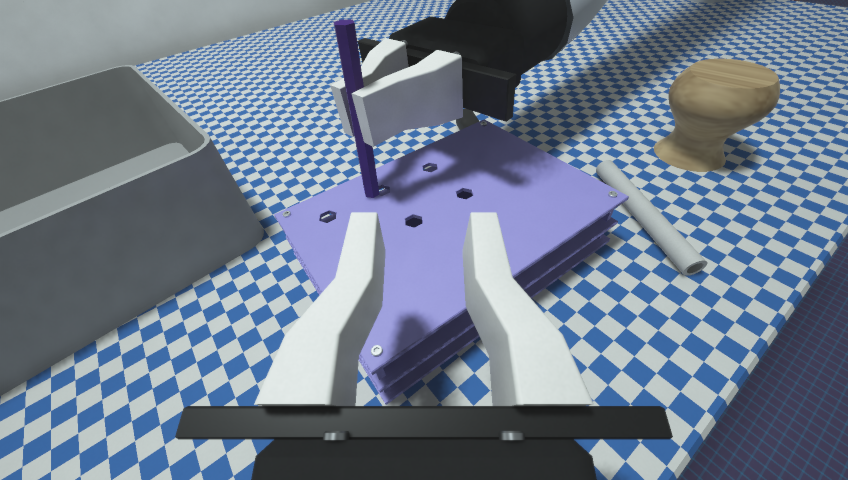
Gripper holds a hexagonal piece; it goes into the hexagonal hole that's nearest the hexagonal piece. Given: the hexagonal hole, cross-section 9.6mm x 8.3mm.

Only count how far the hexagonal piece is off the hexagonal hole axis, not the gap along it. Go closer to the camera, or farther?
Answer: Farther.
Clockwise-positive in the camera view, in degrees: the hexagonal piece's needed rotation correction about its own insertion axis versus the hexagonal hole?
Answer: 11°
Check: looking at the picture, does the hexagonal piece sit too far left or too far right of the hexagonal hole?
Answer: Too far left
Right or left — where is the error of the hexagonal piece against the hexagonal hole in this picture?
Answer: Left
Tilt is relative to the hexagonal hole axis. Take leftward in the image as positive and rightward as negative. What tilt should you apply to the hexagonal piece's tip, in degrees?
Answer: -3°
